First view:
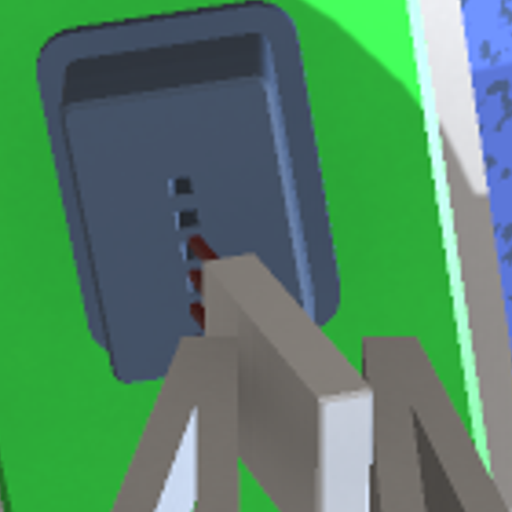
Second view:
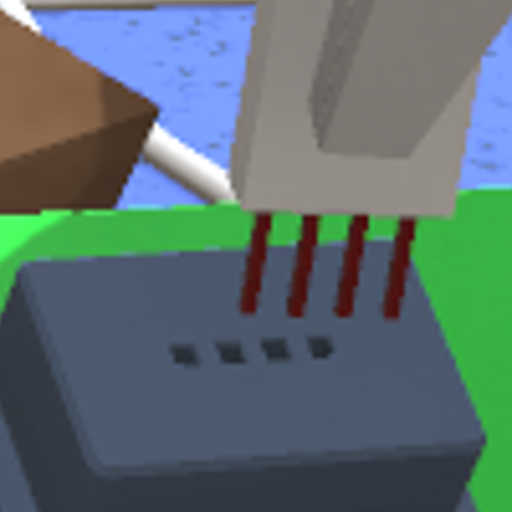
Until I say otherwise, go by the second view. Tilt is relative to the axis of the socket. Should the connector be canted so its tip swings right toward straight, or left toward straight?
Left
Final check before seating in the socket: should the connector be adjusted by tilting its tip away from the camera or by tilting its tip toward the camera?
It should be adjusted by tilting its tip 17° away from the camera.
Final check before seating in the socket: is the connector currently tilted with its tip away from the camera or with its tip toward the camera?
It is tilted with its tip 17° toward the camera.
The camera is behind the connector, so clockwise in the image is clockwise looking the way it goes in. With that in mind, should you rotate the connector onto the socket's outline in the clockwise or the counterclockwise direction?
Rotate it in the counterclockwise direction.
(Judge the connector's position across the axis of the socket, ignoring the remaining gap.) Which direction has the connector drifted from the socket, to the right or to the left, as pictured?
It has drifted to the right.
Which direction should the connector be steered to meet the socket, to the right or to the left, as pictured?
It should be steered to the left.
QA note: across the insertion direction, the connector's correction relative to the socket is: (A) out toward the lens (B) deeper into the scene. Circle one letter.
A
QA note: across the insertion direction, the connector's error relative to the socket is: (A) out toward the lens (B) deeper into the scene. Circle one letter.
B
